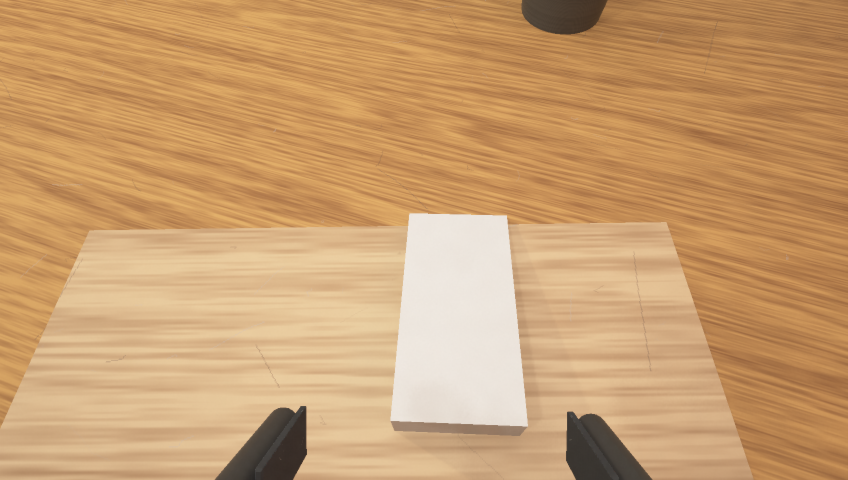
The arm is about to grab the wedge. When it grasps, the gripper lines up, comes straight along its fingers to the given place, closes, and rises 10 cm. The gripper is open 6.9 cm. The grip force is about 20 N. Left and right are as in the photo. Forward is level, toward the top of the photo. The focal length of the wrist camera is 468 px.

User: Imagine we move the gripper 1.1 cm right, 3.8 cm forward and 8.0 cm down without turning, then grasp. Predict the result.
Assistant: It's held firmly, and lifts cleanly.
